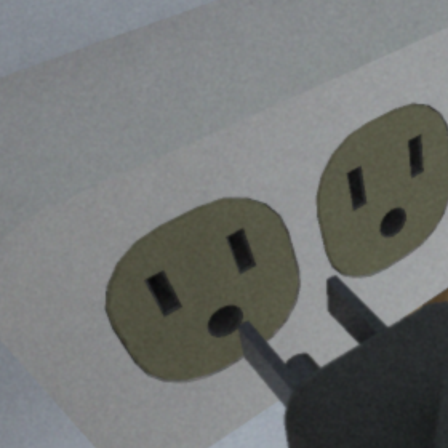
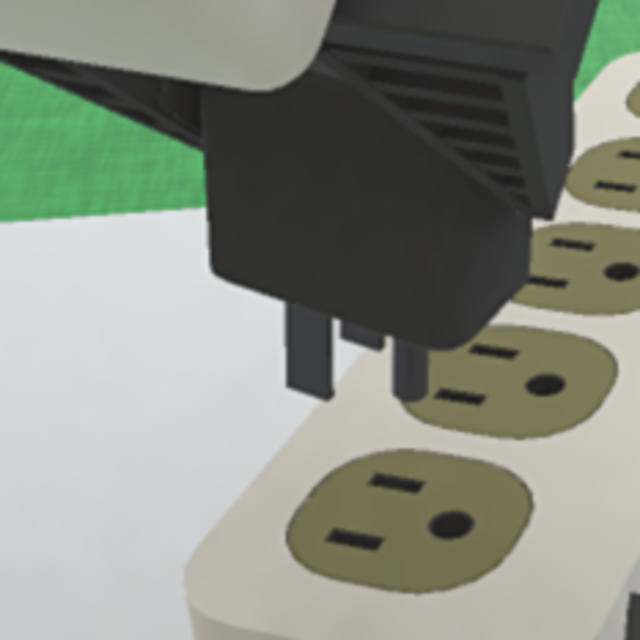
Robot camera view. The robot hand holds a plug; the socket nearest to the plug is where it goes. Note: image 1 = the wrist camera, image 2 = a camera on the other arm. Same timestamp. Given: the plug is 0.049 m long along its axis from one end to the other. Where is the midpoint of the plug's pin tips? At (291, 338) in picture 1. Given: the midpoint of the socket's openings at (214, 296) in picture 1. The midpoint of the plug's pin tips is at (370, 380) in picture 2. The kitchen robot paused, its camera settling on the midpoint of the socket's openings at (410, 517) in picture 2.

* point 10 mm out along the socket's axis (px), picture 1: (248, 332)
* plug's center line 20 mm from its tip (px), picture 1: (385, 443)
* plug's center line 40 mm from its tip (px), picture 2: (371, 110)
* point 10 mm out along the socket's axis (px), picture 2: (403, 456)
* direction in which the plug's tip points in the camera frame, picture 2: [-0.08, 0.85, 0.51]
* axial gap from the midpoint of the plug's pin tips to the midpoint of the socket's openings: 19.3 mm
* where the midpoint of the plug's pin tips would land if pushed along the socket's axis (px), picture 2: (385, 499)
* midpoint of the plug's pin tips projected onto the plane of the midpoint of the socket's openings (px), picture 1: (220, 264)
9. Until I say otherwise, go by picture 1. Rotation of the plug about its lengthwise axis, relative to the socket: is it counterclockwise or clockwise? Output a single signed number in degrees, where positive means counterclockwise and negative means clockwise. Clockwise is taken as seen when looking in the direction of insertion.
-5.1
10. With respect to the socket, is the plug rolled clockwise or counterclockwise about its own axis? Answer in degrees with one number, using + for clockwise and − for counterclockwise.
+5.1
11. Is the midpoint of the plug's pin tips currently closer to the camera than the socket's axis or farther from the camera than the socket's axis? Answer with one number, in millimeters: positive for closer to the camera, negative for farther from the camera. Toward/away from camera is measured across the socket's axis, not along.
+4.1
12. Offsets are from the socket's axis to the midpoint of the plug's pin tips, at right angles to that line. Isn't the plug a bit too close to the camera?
Yes
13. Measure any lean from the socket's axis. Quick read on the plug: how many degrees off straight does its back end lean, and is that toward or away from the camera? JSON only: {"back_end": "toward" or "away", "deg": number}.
{"back_end": "away", "deg": 6.7}
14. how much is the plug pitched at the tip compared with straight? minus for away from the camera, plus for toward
+6.7°
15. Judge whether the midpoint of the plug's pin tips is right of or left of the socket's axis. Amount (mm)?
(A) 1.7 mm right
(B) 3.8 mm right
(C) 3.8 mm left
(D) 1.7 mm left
B
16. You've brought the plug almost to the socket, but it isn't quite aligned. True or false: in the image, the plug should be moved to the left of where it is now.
True
